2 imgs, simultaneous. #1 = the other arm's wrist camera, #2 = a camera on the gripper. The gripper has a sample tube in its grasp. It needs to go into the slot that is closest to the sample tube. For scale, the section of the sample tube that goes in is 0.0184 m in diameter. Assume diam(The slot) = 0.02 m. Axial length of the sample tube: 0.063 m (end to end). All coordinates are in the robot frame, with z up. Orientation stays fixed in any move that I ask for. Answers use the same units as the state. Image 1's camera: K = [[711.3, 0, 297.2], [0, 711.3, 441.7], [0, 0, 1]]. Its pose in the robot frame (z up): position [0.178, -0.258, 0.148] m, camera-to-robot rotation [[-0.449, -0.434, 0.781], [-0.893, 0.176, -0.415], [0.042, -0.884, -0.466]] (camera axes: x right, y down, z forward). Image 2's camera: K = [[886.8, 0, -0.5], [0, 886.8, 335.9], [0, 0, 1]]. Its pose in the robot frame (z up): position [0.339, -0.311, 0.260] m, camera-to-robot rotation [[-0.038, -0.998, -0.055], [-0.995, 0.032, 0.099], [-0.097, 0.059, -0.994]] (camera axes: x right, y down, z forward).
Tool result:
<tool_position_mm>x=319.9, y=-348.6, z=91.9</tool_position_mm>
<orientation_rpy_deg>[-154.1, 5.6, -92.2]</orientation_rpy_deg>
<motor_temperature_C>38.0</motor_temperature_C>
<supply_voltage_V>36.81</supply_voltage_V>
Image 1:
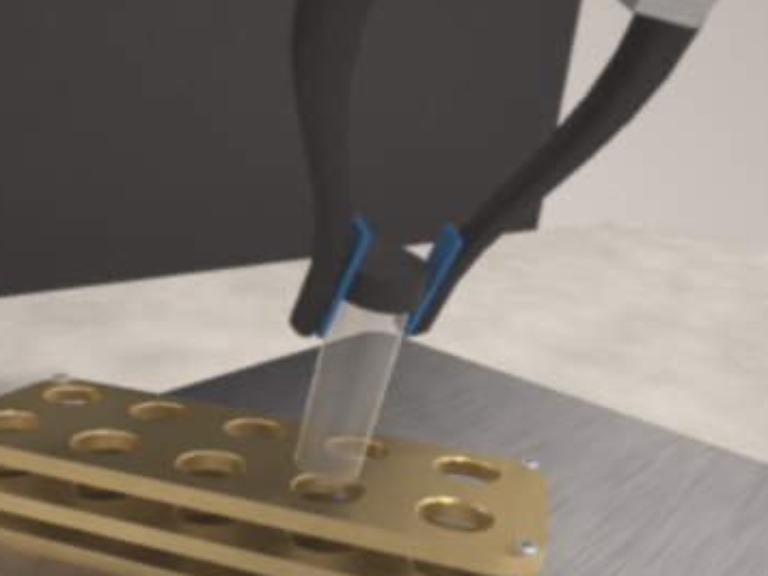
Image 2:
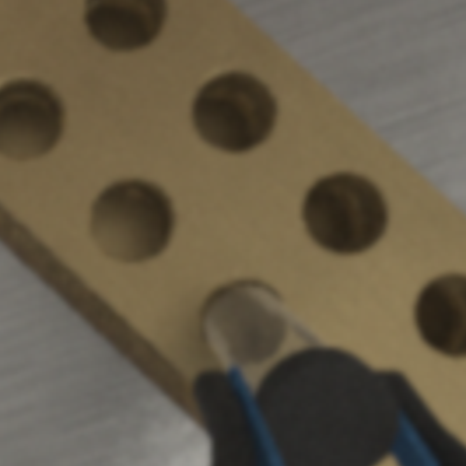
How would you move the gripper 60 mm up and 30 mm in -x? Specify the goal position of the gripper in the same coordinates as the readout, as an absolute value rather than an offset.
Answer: x=289.9, y=-348.6, z=151.9

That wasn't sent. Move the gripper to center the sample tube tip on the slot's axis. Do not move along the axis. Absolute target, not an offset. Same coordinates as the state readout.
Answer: x=320.8, y=-350.4, z=91.6
